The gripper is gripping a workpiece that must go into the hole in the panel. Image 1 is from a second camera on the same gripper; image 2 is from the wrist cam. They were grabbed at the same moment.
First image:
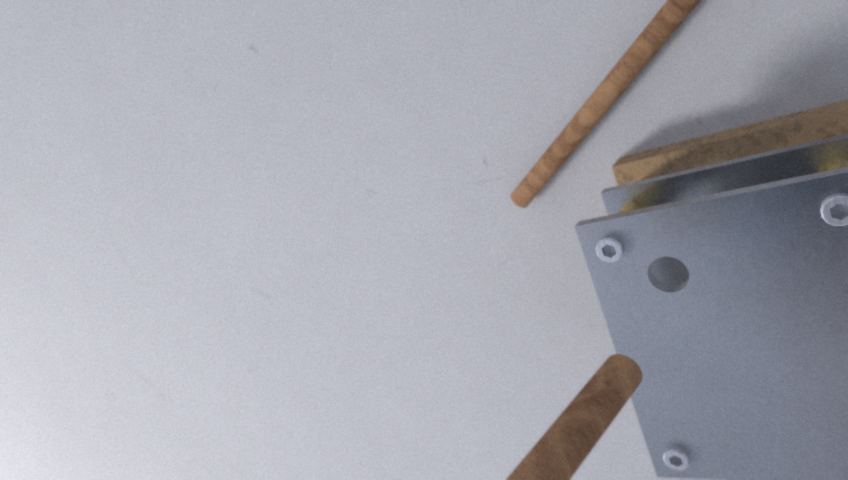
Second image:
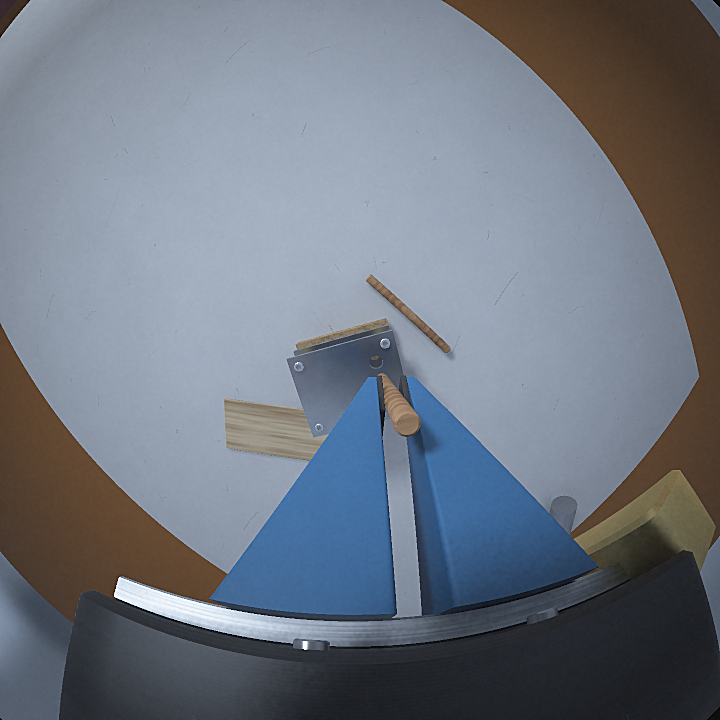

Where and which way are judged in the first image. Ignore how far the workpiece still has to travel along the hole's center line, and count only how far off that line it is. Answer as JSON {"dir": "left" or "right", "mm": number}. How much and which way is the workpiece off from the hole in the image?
{"dir": "left", "mm": 0.6}
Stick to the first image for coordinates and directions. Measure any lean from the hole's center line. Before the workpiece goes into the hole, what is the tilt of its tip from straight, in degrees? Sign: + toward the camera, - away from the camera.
+4°
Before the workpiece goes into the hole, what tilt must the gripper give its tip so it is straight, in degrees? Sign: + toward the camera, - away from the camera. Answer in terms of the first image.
-4°
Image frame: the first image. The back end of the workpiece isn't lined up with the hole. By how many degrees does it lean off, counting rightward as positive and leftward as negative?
-10°
